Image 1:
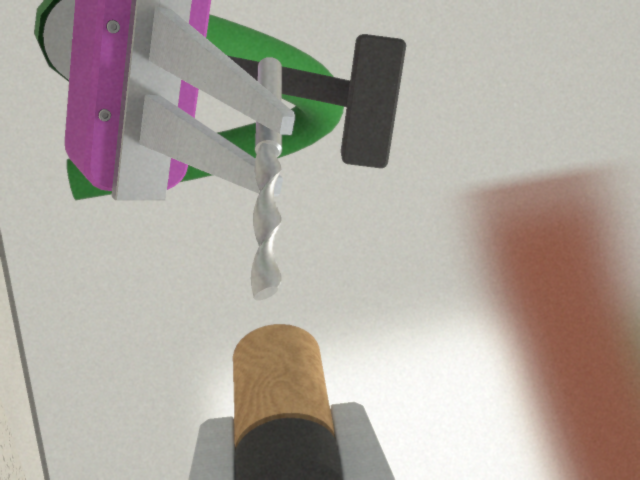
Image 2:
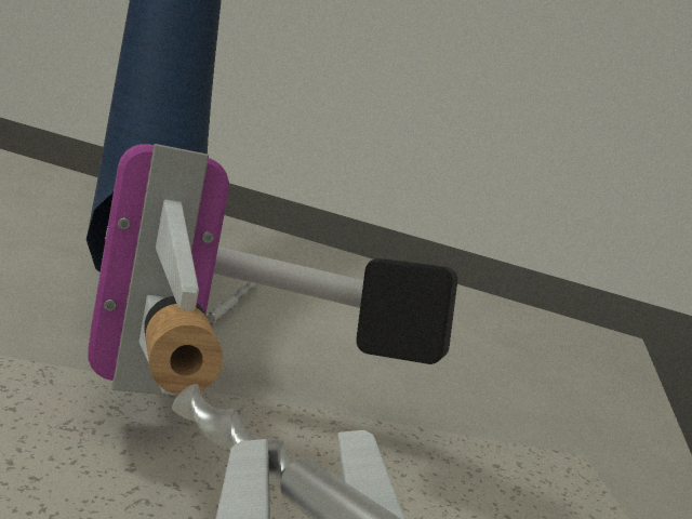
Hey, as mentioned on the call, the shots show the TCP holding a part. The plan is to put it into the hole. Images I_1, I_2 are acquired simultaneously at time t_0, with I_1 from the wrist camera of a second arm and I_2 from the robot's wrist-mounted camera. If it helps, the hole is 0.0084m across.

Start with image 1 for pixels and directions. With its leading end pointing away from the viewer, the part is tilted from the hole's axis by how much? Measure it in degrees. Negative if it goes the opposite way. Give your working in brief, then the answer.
Leading end at (265, 293)
50 mm back along its center line: (268, 153)
If it were straight, that would be at (256, 191)
The difference has a component of 40.8 px toward the viewer
At about 2.94 px/mm, that's 40.8 / 2.94 = 13.9 mm
Its tail end leans asin(13.9 / 50) = 16° that way, so its leading end points away from the viewer
So: +16
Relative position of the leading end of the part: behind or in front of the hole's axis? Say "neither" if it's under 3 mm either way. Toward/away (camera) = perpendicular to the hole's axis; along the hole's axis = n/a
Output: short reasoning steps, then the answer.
Image 1: leading end at (265, 293), hole at (276, 357)
Image 2: leading end at (185, 397), hole at (186, 360)
Let g be the gap along the axis, d the offset away from image 1's camera, and s the offset to the right in image 1
s ≈ -1.1 mm
In image 1 it looks 15.7 mm out along the axis: 0.69 g - 0.72 d = 15.7
In image 2 it looks -2.6 mm across the axis (right is positive): -0.9 d + 0.43 s = -2.6
Solving: g = 25.2 mm, d = 2.4 mm
So: neither
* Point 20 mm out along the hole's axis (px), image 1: (270, 298)
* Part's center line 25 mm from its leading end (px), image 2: (233, 432)
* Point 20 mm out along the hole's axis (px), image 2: (194, 386)
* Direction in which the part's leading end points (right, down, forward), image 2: [-0.55, -0.11, 0.82]
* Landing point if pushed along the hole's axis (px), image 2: (176, 363)
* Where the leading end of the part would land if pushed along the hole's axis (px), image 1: (272, 365)
